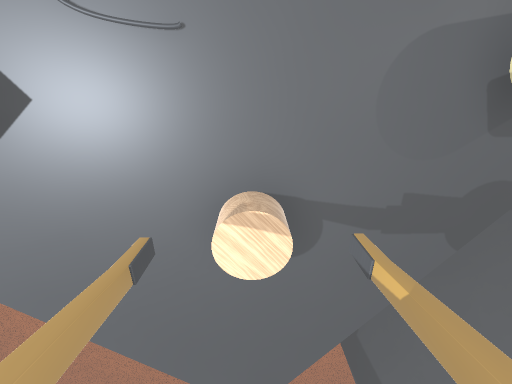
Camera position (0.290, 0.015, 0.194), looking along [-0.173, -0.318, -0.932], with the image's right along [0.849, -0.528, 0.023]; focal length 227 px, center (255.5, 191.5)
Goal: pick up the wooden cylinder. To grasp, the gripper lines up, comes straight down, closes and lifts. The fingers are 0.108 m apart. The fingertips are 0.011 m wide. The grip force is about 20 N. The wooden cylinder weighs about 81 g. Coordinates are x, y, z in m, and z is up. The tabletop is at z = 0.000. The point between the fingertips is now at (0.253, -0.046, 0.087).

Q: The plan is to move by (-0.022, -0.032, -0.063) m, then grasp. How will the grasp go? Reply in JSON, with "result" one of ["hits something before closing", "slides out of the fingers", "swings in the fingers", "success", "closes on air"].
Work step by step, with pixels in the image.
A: Open fingertips: (187, 241) and (311, 239)
Their height above the table: 0.024 m
Way in: clear.
The fingers overlap it by 0.017 m from their tips.
Width at the pads: 0.064 m
Once gripped, the pads press on it head-on.
Weight: about 81 g
Center of mass: (252, 234), 0.004 m horizontally from the middle of where it's gripped
The pads can hold that.
Answer: {"result": "success"}
